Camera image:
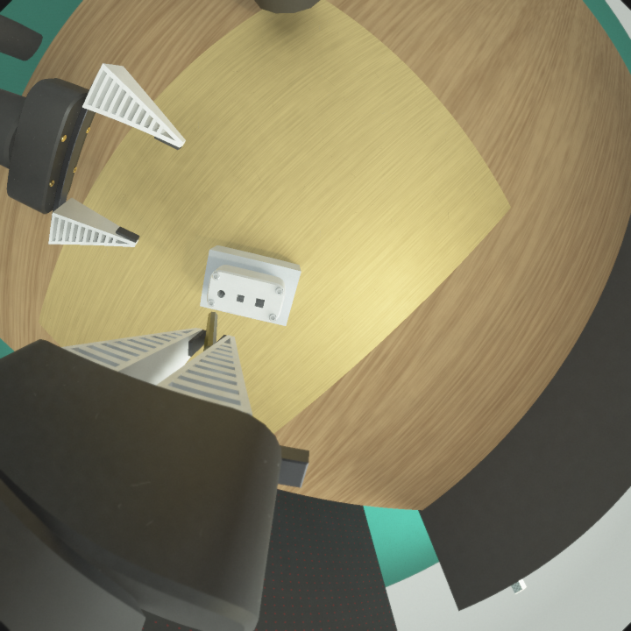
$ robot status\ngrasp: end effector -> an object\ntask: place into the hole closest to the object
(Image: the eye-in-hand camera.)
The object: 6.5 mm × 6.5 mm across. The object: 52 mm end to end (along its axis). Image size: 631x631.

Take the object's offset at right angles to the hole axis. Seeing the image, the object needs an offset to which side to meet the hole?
The left
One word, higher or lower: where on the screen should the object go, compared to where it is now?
higher
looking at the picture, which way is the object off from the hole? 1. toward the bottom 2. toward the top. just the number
1
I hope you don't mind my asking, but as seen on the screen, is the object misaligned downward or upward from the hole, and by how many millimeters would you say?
Downward, 1.9 mm
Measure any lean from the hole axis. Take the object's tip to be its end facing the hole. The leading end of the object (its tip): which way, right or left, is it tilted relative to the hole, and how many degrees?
Left, 12°
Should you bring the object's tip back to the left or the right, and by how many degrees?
The right, 12°
